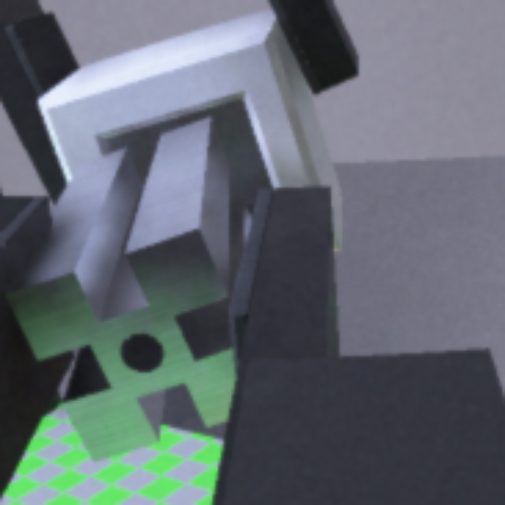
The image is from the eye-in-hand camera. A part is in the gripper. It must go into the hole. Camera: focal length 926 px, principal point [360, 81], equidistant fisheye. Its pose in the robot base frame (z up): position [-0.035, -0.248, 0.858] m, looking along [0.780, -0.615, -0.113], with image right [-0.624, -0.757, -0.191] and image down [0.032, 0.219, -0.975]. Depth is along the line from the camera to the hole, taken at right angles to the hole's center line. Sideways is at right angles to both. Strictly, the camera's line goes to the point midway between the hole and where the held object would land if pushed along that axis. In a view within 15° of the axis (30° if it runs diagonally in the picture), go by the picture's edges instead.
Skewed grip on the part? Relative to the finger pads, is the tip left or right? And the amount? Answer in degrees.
6° left

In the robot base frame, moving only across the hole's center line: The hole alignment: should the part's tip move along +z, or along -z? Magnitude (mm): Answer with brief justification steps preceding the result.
Move right ≈ 2.2 mm, along [-0.45, -0.65, -0.62]
Move to the far side ≈ -2.9 mm, along [0.45, 0.43, -0.78]
z: 2.2 × -0.62 + -2.9 × -0.78 = 0.9 mm
Answer: 0.9 mm +z

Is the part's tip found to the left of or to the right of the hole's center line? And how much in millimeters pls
2.2 mm left

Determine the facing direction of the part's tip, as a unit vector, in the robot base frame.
[0.84, -0.54, 0.10]

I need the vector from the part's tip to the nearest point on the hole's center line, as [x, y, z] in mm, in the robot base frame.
[-2.3, -2.7, 0.9]

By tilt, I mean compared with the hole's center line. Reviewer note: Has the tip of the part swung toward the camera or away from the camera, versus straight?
The tip has swung 4° away from the camera.

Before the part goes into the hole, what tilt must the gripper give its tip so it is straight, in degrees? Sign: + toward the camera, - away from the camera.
+4°

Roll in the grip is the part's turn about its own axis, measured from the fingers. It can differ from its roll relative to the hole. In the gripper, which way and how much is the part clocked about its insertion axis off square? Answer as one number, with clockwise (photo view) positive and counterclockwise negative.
-16°

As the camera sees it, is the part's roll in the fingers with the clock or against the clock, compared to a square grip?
against the clock

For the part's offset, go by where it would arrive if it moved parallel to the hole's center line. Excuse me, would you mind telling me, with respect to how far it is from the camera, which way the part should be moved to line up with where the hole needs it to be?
Nearer the camera

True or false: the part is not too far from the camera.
False

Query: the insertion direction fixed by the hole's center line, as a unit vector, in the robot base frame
[0.77, -0.63, 0.10]

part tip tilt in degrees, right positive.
-5

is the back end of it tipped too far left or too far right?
right

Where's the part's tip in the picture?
[170, 205]

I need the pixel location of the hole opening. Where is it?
[196, 188]

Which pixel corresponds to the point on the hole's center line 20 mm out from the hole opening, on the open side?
[172, 240]

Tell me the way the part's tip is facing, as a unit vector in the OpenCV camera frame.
[-0.13, -0.19, 0.97]

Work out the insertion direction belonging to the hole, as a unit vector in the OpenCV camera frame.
[-0.02, -0.21, 0.98]

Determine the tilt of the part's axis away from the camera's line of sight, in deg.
19

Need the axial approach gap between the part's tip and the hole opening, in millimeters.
3.0

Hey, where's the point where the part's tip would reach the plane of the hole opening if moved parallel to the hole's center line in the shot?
[174, 198]
